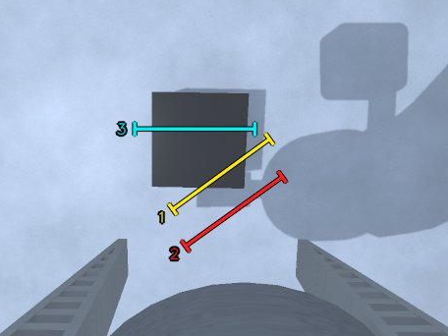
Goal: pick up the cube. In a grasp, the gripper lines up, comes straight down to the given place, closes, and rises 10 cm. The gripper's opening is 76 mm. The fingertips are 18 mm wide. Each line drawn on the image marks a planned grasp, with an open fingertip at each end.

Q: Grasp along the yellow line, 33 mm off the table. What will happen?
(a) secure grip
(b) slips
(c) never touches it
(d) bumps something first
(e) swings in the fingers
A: b
